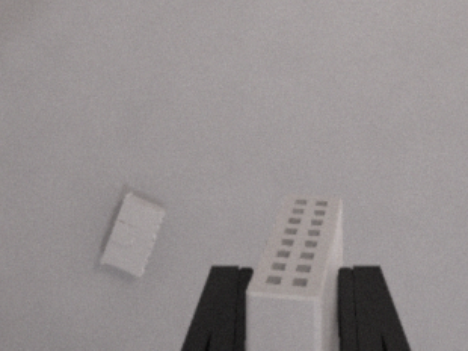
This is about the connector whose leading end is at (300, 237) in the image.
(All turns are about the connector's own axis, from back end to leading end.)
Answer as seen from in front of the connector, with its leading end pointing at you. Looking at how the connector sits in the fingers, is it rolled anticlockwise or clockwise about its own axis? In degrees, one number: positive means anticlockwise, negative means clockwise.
-9
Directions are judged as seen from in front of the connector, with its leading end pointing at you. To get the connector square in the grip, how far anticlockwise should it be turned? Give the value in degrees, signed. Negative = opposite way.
9
